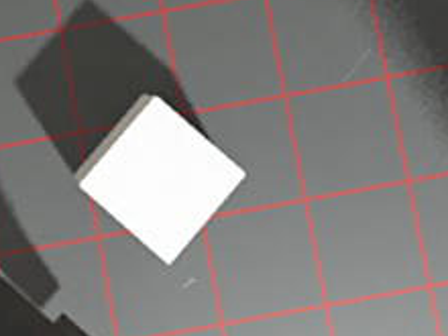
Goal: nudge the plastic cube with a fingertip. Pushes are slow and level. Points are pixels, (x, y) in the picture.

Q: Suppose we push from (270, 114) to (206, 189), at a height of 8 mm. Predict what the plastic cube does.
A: It slides, and turns clockwise by about 15° (seen from above).
